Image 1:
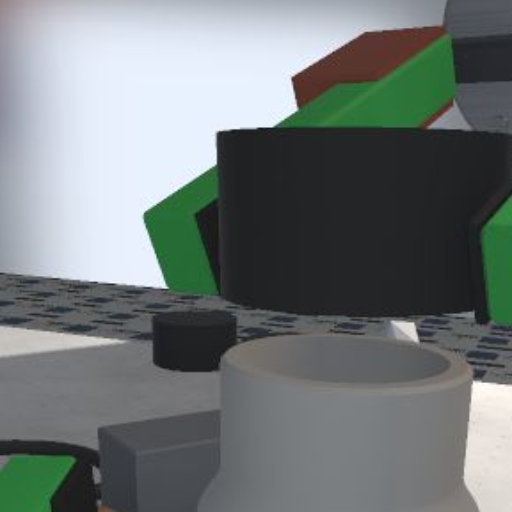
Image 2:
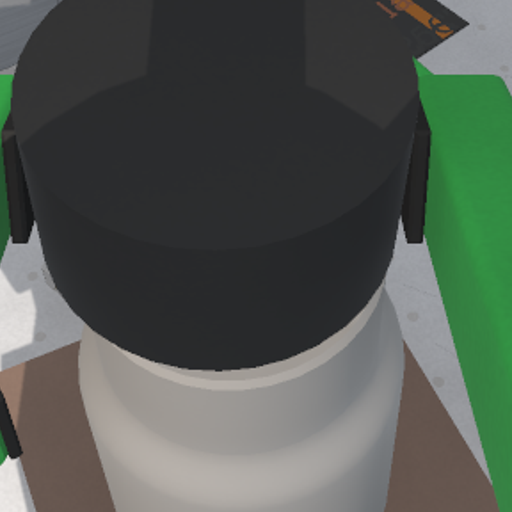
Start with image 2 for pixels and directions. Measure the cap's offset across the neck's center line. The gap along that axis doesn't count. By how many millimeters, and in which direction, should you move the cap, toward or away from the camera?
1.5 mm away from the camera

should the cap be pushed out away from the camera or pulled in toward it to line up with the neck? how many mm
pushed out away from the camera, 1.5 mm

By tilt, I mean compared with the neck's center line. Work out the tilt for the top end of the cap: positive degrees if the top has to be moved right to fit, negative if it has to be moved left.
-2°

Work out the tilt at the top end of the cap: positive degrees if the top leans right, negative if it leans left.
+2°

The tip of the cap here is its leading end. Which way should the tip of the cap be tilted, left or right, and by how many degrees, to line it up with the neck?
Right, 2 degrees

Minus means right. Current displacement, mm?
1.4 mm
